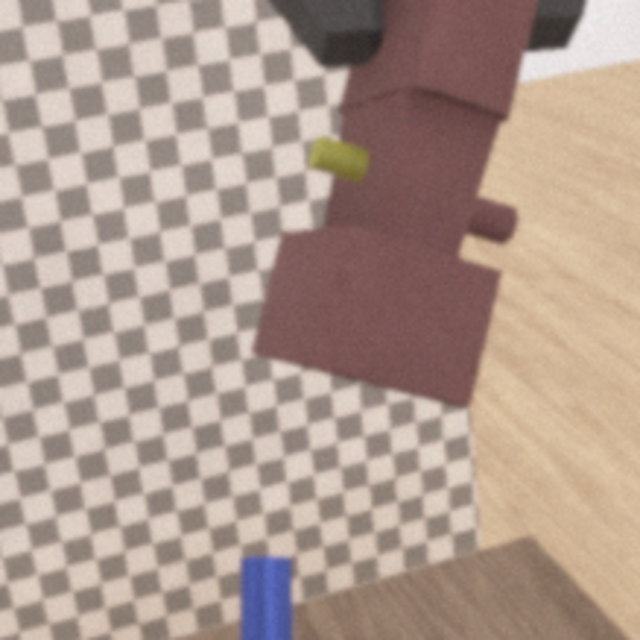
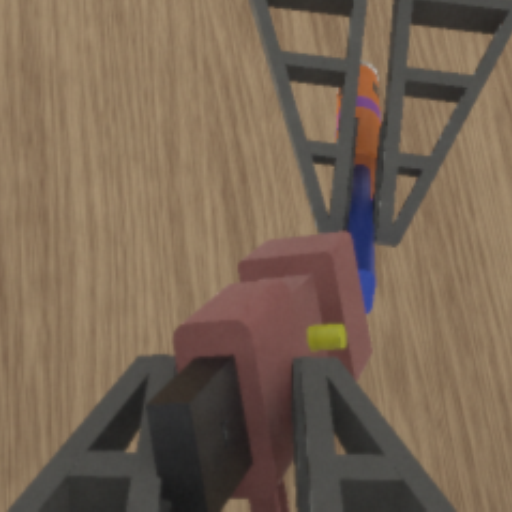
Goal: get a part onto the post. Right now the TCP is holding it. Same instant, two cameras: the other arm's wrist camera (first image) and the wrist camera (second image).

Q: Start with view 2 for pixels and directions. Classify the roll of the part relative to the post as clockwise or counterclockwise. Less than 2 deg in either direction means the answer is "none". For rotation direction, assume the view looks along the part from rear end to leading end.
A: counterclockwise
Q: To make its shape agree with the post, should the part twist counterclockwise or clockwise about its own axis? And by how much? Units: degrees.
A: 20 deg clockwise
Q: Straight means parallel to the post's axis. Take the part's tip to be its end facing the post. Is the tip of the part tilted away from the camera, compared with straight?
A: Yes
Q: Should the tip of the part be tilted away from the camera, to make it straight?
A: No
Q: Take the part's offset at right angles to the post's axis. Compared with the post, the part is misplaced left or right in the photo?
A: Left
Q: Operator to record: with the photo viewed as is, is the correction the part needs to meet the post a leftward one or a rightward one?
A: Rightward
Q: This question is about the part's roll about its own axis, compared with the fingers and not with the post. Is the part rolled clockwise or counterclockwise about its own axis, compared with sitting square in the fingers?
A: counterclockwise
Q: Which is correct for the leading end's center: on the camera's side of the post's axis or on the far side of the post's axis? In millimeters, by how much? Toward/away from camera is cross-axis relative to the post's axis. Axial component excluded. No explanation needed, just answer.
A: 7.6 mm to the camera's side
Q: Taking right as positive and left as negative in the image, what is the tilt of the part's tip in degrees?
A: 13°
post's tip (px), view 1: (266, 560)
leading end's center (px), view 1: (353, 380)
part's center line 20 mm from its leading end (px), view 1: (412, 138)
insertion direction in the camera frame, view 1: [0.01, 0.95, -0.32]
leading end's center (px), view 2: (317, 296)
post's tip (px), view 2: (360, 293)
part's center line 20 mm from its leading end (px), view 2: (271, 351)
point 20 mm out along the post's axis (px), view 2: (362, 380)
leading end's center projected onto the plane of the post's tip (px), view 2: (320, 246)
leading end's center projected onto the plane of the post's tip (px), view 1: (358, 553)
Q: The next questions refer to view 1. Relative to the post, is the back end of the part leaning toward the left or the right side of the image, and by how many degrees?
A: Toward the right side, 15 degrees
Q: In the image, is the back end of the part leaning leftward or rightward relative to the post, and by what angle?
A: Rightward, 15°
